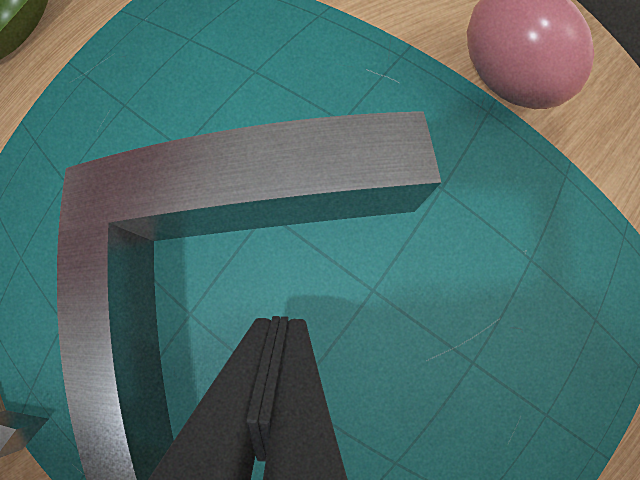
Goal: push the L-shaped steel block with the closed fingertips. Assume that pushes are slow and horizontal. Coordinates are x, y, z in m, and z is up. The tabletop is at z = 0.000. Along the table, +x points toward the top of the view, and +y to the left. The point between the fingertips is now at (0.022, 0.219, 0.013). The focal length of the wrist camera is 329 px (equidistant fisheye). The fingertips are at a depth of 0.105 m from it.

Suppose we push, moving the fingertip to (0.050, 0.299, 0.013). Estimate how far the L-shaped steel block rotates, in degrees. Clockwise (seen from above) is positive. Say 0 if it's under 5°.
21
